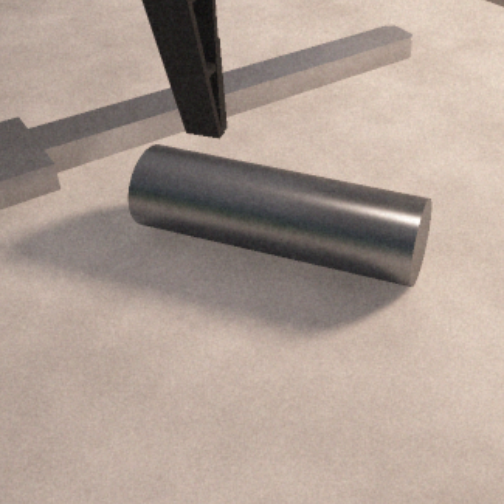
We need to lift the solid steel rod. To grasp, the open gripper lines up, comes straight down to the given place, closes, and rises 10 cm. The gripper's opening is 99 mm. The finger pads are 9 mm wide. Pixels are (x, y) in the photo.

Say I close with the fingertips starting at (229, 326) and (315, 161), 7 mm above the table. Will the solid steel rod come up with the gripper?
Yes
